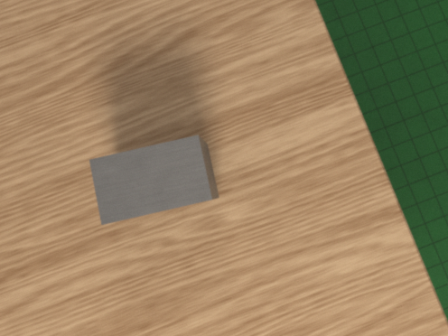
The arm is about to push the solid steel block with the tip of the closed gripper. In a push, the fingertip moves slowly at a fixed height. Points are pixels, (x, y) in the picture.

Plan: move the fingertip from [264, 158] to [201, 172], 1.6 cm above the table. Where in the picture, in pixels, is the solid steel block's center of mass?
[160, 180]

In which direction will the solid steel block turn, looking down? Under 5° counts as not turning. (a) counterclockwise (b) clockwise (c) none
c
